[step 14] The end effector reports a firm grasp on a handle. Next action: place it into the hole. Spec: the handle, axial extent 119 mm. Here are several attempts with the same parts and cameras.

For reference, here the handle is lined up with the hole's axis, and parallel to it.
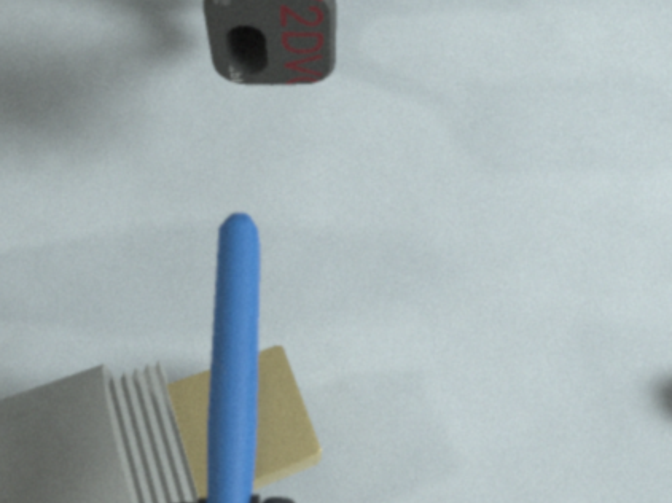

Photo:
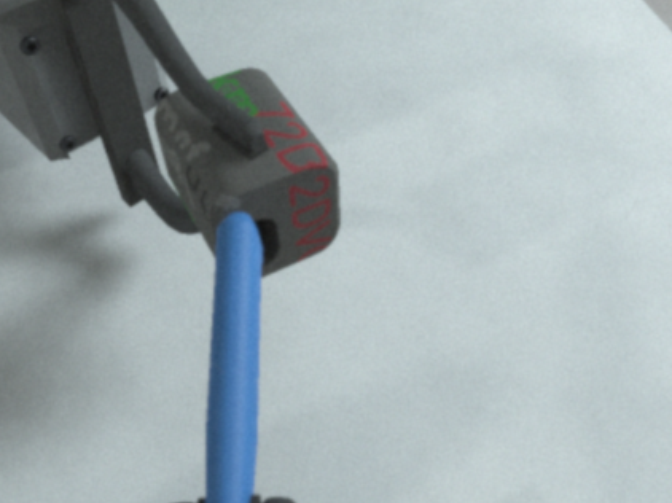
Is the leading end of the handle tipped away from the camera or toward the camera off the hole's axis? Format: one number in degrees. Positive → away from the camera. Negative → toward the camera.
-3
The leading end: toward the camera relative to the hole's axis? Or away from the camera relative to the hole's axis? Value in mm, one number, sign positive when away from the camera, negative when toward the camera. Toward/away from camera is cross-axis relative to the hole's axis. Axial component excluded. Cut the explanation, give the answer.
-15.0
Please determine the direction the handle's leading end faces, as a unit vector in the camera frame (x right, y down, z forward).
[-0.08, -0.84, 0.54]

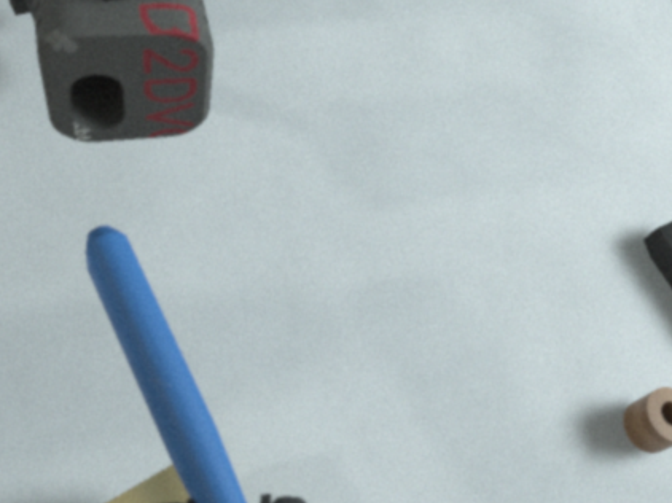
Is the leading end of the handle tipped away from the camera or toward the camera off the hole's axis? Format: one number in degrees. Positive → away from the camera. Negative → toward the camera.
-1
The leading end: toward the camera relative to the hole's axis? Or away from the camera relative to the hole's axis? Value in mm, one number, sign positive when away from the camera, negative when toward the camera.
15.6
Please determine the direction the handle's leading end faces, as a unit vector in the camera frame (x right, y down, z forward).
[-0.50, -0.80, 0.34]

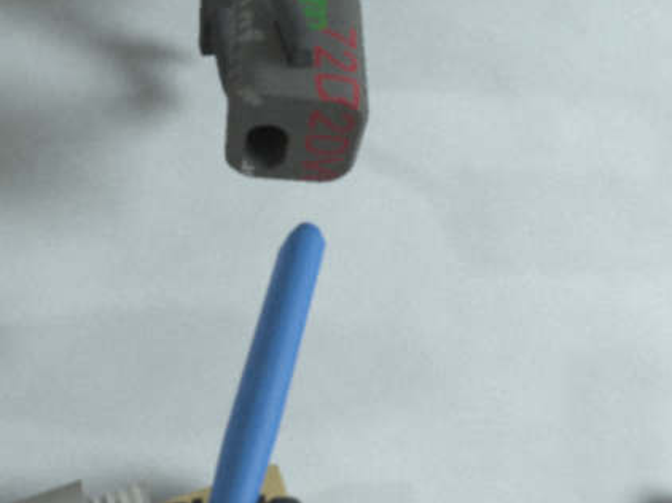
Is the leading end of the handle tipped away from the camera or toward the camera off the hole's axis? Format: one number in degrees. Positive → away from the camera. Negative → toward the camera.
1
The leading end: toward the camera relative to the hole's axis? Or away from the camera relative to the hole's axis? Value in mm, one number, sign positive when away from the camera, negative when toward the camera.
-1.9
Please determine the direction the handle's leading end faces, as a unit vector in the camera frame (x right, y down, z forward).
[0.16, -0.80, 0.57]

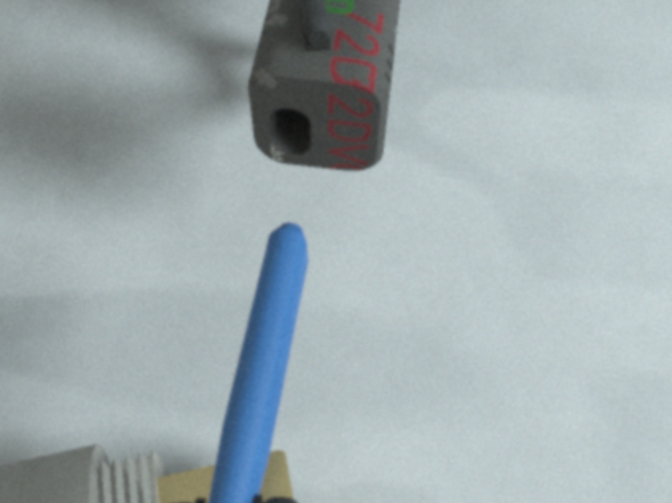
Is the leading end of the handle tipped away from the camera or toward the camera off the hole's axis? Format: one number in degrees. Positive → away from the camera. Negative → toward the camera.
2
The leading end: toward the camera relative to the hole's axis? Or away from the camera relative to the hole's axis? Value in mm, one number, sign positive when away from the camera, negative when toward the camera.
1.7
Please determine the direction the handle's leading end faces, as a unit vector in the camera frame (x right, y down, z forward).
[0.10, -0.80, 0.59]

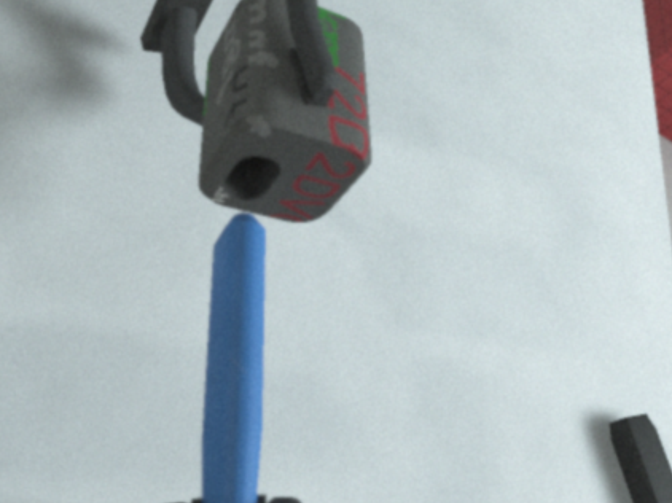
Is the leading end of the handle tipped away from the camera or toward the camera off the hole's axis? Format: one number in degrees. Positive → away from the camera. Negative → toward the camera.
0
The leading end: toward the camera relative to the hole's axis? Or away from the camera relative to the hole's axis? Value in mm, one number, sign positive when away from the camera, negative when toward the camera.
4.4
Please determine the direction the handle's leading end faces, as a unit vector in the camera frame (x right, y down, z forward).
[-0.08, -0.84, 0.54]

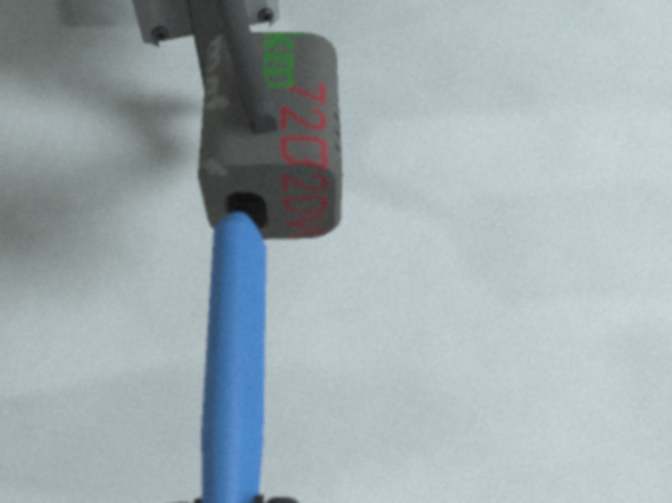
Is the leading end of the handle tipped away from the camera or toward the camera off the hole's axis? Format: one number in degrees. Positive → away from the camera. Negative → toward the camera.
0
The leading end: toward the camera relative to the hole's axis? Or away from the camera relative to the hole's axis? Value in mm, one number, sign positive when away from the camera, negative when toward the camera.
-9.8
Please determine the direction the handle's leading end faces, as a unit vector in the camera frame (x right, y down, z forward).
[-0.08, -0.84, 0.54]

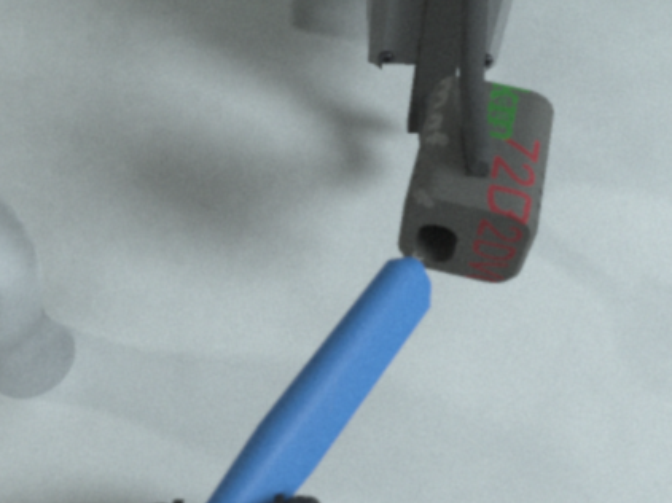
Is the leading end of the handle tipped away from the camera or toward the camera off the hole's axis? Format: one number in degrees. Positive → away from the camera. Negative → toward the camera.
1
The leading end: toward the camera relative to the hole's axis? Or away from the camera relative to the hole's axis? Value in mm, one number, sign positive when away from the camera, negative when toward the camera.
-16.6
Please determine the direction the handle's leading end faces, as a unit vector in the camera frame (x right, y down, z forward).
[0.54, -0.66, 0.52]
